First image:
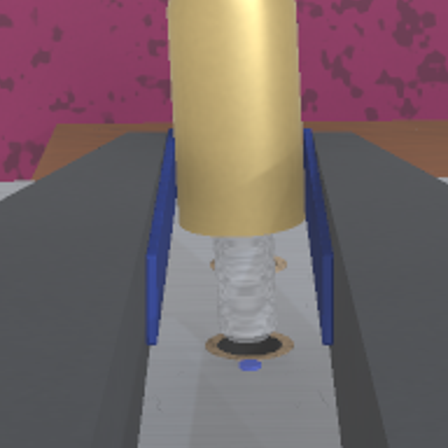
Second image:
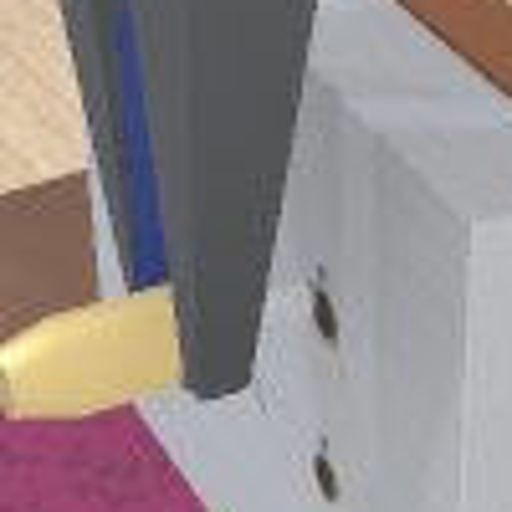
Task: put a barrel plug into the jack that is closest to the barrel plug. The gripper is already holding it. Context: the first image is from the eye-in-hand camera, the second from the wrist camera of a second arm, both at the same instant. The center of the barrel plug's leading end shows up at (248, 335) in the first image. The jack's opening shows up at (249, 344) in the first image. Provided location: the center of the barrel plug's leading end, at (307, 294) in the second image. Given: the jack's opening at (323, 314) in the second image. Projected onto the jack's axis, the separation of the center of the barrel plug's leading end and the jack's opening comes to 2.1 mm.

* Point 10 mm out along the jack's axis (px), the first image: (248, 241)
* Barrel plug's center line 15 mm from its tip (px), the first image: (240, 176)
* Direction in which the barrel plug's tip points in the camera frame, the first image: [0.05, 0.99, 0.11]
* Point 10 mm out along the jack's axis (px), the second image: (246, 335)
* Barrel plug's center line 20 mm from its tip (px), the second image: (151, 341)
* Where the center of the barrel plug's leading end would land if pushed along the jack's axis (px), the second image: (323, 290)
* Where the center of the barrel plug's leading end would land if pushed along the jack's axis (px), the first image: (248, 357)
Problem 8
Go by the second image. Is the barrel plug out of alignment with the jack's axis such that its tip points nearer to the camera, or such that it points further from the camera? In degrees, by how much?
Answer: 2 deg further
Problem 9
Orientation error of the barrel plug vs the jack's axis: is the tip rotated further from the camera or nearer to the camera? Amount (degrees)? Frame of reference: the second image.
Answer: 2 deg further
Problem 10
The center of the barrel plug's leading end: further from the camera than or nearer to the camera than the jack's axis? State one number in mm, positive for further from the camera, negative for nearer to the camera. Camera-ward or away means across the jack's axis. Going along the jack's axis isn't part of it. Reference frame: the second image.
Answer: -2.1
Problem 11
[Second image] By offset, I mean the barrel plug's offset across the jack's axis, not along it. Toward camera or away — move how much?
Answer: 2.1 mm away from the camera.
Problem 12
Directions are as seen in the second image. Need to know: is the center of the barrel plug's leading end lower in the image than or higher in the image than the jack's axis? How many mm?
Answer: 2.7 mm higher
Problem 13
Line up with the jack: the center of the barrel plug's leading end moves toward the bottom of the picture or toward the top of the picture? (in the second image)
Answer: Down
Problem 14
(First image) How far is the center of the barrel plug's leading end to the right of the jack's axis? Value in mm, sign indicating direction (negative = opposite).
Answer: -0.1
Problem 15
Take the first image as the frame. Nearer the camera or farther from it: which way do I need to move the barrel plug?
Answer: Farther from it.
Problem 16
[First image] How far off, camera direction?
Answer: 3.5 mm too close to the camera.
